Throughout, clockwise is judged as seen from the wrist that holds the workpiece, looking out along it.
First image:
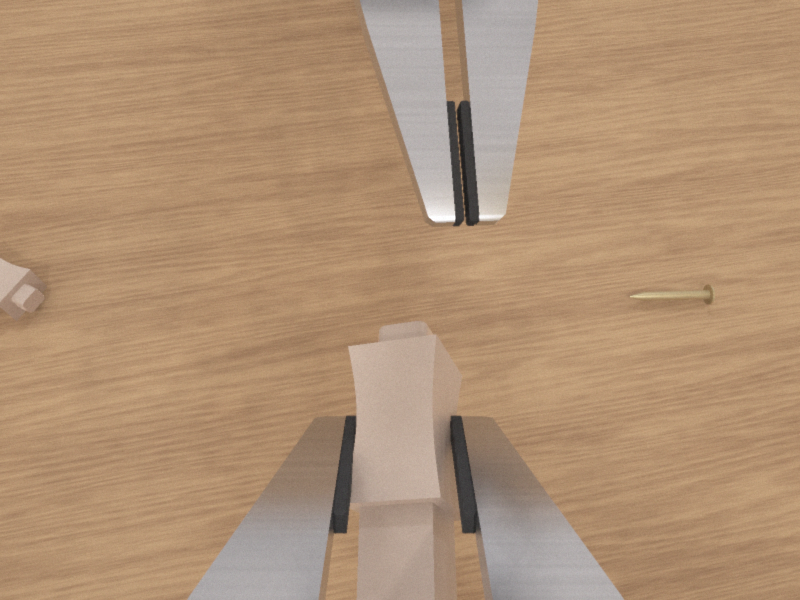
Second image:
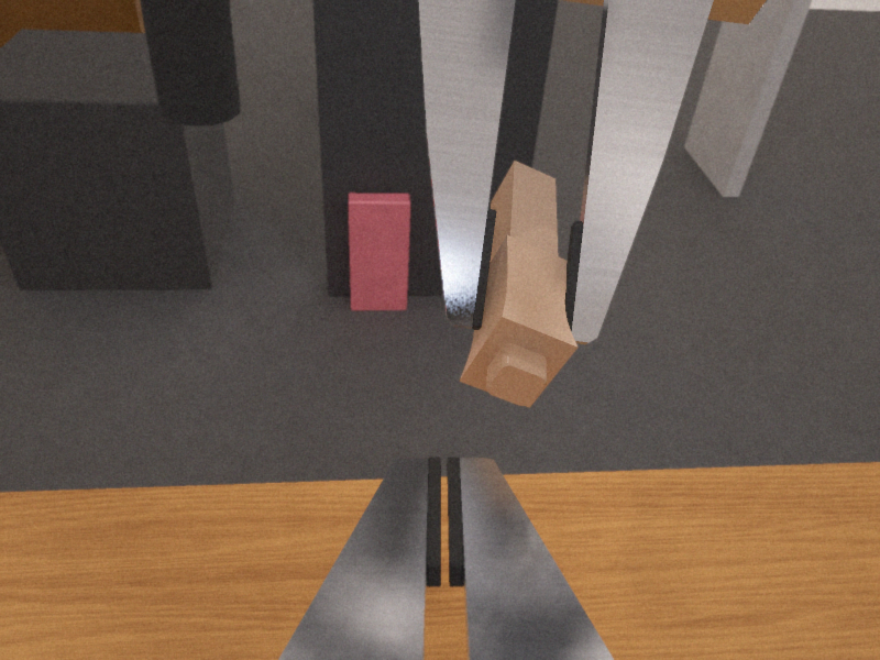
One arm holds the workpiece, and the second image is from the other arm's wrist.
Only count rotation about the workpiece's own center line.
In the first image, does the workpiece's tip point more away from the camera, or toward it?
Away
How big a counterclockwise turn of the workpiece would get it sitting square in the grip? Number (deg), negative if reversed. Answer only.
-18
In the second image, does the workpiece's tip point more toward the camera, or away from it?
Toward
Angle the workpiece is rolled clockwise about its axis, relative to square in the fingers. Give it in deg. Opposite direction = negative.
-18
